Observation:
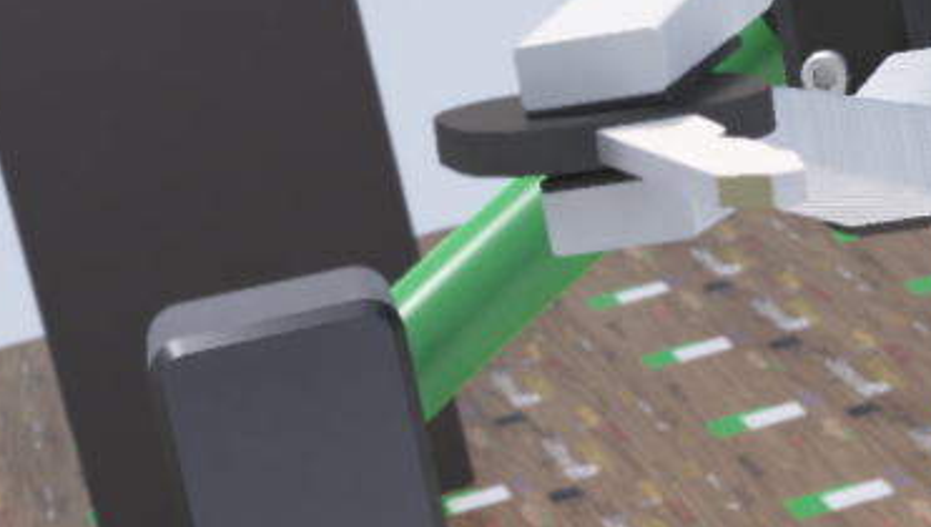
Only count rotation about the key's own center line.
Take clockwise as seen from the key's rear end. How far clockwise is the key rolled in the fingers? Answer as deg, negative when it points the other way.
-4.1
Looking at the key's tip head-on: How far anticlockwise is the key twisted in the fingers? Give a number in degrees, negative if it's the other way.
-4.1
